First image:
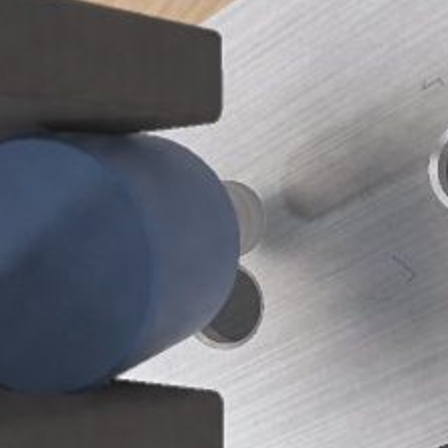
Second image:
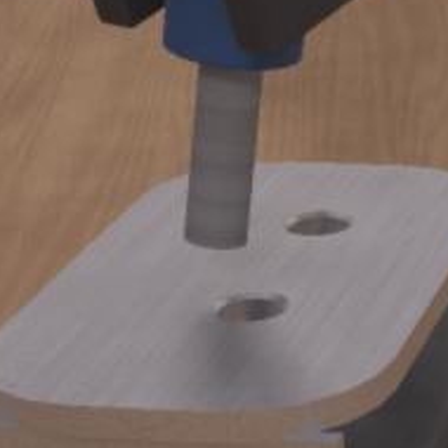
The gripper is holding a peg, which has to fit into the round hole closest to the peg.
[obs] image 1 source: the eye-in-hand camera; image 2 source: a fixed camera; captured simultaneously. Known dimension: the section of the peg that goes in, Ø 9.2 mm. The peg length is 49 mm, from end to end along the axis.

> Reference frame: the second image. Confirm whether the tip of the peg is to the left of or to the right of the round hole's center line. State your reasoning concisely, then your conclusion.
Tip at (215, 239), round hole at (250, 306)
Gap along the axis ≈ 7.1 mm
Pushed straight in, it lands at (219, 283)
Its miss has a component of 28.4 px left
Scale that way ≈ 6.89 px/mm
Offset = 28.4 / 6.89 = 4.1 mm
So: Left

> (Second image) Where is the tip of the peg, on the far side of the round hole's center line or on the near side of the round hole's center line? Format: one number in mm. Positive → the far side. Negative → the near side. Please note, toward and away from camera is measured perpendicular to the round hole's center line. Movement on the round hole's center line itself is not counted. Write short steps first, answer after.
The second image: tip at (215, 239), round hole at (250, 306)
The first image: tip at (228, 219), round hole at (221, 304)
Let g be the gap along the axis, d the offset away from the second image's camera, and s the offset to the right in the second image
s ≈ -4.1 mm
In the second image it looks 10.4 mm out along the axis: 0.93 g + 0.37 d = 10.4
In the first image it looks -1.7 mm out along the axis: 0.43 g - 0.69 d - 0.59 s = -1.7
Solving: g = 7.1 mm, d = 10.4 mm
So: 10.4

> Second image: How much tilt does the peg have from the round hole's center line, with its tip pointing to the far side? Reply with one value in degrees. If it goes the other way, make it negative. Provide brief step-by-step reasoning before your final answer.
If it were straight, the peg would be seen about 70° from end-on
It's seen about 71° from end-on
Its tail end leans 71 - 70 = 1° to the far side, so its tip points to the near side
So: -1
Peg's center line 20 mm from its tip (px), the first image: (169, 233)
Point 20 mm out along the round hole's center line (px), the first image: (143, 312)
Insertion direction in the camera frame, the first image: [0.53, 0.01, 0.85]
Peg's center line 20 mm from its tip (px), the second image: (227, 109)
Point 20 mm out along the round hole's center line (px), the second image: (238, 176)
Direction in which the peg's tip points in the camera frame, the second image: [-0.15, 0.93, 0.32]
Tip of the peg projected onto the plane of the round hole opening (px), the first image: (252, 221)
